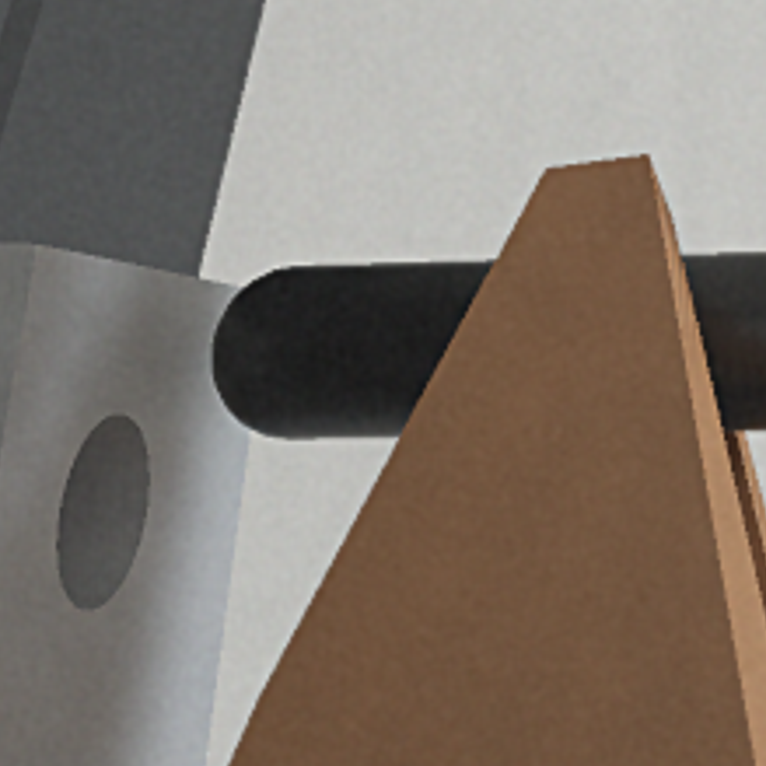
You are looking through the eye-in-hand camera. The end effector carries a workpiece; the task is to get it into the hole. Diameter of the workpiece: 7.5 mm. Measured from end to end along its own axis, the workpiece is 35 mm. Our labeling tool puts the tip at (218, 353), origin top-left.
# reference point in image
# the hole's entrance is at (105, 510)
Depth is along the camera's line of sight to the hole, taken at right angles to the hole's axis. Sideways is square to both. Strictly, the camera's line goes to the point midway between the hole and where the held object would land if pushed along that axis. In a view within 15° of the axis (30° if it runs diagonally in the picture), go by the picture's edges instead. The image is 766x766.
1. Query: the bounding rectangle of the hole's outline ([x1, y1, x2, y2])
[56, 414, 149, 610]

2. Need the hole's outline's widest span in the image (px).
200 px

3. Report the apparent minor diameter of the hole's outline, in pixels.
86 px

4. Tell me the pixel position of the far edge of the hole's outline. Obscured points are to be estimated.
(147, 510)

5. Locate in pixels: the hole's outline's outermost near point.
(59, 510)

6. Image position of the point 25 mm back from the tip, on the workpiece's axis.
(753, 340)

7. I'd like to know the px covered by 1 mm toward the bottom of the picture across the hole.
26.0

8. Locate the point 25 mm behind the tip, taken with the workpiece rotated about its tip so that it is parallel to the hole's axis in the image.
(743, 382)

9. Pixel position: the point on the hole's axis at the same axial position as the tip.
(140, 513)

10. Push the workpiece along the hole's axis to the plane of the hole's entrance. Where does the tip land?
(185, 351)

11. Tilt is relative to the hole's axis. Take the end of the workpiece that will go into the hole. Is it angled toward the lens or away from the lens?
Toward the lens

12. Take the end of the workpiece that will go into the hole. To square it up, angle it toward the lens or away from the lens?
Away from the lens

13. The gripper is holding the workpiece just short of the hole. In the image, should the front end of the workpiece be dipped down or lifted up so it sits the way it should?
up

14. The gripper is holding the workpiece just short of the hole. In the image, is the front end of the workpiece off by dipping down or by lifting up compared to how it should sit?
down

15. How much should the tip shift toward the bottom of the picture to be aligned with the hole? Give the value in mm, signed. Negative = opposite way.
6.7

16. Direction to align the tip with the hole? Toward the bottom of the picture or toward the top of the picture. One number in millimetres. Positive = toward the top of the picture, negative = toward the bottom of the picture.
-6.7

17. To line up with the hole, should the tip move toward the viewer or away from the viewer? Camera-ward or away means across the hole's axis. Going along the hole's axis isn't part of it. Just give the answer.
Toward

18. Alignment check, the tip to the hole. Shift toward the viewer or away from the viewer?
Toward
